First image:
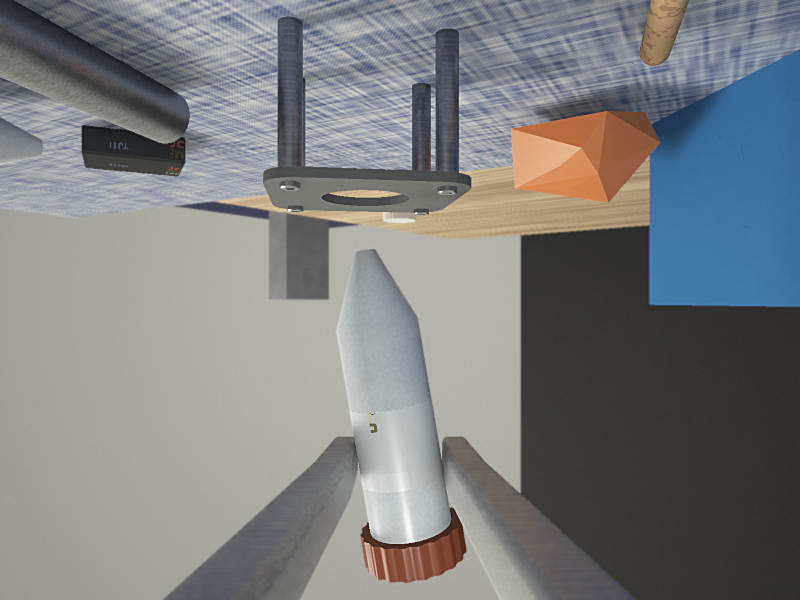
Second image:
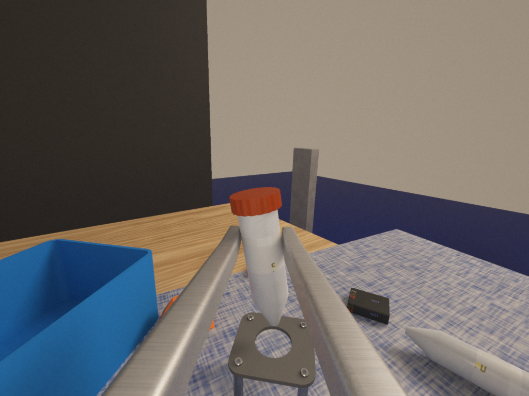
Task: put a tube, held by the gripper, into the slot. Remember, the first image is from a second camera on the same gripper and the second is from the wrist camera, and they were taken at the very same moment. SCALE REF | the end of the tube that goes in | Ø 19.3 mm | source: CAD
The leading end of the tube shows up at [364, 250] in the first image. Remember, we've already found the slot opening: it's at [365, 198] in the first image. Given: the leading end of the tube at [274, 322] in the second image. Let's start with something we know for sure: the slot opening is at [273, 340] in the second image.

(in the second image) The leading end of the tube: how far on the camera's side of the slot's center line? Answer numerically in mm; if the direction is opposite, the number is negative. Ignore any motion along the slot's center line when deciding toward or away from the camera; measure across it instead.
0

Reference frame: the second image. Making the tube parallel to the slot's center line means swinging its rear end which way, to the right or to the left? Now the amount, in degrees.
10° right

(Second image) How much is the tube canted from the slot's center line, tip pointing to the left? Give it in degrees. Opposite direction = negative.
-10

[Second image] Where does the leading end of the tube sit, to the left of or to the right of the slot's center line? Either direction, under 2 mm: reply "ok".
ok

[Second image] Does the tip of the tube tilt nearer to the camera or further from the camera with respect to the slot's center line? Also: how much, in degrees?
0°
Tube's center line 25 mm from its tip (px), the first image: [382, 356]
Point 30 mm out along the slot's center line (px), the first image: [365, 327]
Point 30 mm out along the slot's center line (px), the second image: [275, 294]
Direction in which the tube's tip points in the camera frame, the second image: [0.14, 0.96, 0.22]
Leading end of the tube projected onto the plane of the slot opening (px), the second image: [273, 341]
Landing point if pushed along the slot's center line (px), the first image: [364, 198]
